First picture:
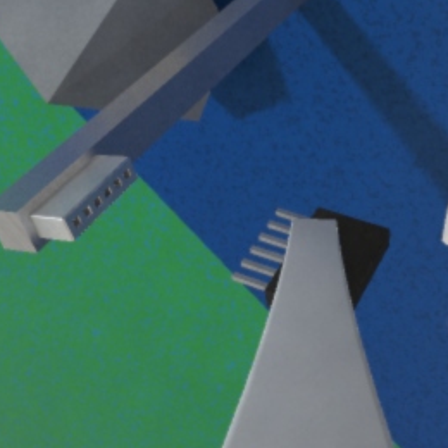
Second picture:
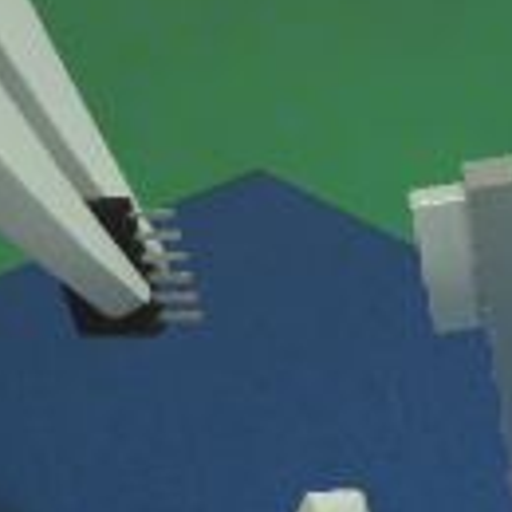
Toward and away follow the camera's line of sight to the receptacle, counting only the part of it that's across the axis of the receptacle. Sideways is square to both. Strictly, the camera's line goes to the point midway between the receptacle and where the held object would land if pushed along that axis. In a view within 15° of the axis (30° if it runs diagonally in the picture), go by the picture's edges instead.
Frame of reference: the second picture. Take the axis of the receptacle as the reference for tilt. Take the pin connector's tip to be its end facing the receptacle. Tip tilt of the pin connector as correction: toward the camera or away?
As correction, the tip should be tilted 13° away from the camera.

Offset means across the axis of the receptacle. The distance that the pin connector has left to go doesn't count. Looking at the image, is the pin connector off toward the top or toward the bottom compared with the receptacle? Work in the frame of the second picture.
It's off toward the top of the image.

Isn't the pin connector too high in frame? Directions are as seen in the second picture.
Yes

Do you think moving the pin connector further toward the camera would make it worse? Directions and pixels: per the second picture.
No

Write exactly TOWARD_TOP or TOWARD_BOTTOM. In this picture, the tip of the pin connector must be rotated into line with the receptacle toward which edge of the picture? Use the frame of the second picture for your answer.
TOWARD_TOP

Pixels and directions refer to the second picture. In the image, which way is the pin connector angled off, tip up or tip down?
Tip down

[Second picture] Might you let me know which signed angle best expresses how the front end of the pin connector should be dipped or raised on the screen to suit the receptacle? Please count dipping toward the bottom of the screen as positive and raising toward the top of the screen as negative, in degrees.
-6°
